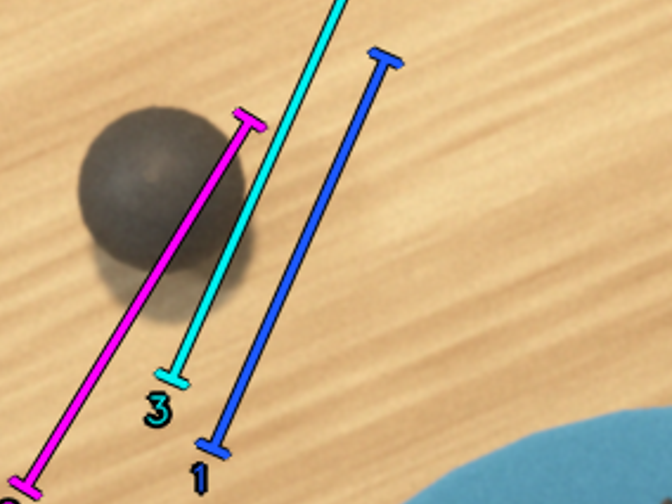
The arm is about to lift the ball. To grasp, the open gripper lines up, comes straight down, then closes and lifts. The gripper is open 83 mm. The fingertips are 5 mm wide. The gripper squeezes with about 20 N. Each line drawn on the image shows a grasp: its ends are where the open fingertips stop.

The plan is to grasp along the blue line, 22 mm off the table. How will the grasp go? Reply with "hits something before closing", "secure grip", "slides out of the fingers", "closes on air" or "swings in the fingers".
closes on air
